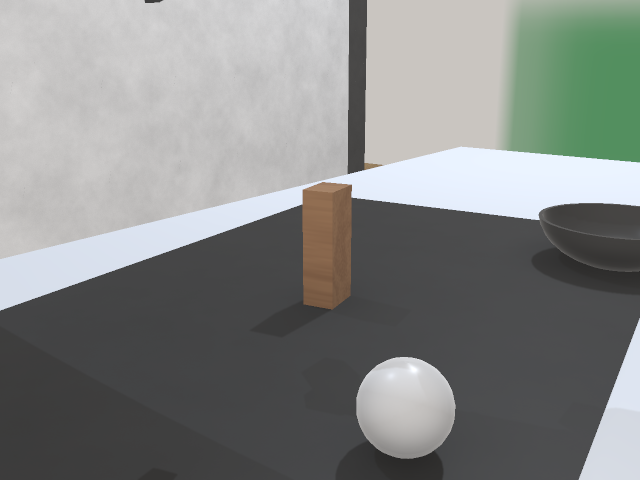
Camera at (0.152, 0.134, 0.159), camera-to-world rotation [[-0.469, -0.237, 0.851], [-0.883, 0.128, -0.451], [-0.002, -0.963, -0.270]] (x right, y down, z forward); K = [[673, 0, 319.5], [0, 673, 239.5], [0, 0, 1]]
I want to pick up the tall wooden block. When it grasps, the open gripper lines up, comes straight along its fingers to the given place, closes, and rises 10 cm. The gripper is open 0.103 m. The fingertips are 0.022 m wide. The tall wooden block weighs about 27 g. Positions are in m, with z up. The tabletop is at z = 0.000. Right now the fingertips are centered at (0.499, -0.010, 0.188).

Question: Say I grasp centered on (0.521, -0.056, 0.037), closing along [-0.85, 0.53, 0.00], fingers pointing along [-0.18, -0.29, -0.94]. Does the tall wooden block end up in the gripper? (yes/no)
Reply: yes
